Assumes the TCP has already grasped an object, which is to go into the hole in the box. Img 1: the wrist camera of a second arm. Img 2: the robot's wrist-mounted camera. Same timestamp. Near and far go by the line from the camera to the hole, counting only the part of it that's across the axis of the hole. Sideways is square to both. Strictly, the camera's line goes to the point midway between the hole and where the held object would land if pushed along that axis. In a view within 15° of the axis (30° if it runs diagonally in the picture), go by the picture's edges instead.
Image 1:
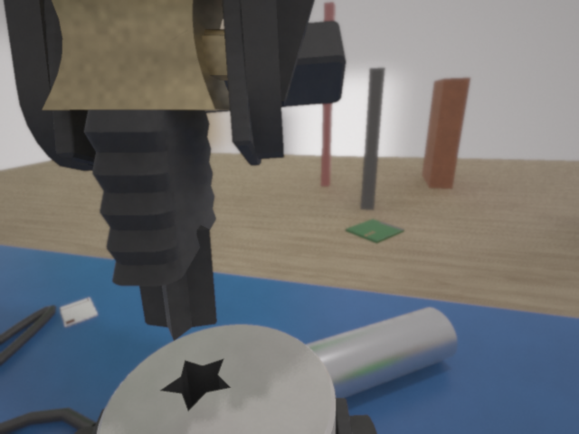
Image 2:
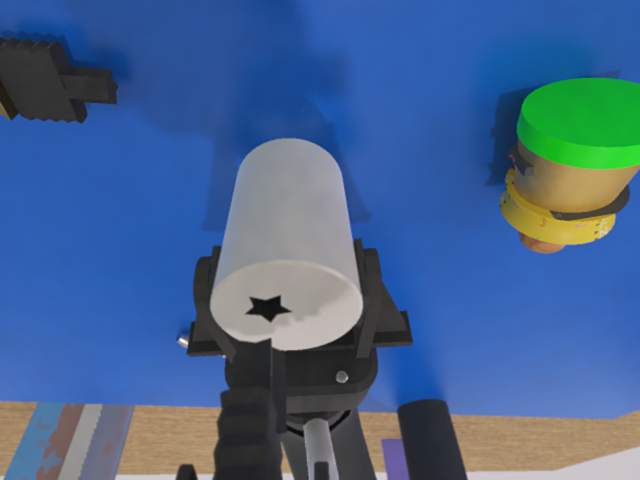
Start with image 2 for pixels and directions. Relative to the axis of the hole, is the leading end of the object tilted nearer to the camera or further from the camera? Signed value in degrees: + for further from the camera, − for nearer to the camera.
-1
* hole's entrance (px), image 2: (267, 308)
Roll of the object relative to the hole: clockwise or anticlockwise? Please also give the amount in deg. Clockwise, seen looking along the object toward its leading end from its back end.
0°
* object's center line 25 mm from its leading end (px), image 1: (169, 186)
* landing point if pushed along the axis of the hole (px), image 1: (193, 374)
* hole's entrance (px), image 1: (198, 380)
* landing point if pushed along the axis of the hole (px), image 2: (261, 305)
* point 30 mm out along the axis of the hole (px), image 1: (177, 234)
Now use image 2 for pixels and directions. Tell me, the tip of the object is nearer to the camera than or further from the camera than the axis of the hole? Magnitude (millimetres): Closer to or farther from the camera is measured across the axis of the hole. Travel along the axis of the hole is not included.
1.3 mm nearer
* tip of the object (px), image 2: (257, 349)
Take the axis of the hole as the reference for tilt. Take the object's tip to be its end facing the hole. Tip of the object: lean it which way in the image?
Right
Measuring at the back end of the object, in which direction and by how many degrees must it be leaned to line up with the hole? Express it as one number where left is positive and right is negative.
+2°
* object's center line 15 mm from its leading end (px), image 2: (255, 415)
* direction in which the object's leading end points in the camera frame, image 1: [0.00, 0.95, 0.31]
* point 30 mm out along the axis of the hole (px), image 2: (259, 427)
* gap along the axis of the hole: 12.9 mm
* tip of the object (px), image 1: (184, 317)
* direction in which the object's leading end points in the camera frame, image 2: [-0.07, -0.71, 0.70]
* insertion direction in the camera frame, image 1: [0.04, 0.96, 0.29]
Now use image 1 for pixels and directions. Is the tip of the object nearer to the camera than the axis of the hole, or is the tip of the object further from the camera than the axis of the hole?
further
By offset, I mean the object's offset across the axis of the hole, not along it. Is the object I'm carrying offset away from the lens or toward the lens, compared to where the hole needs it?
It's offset away from the lens.
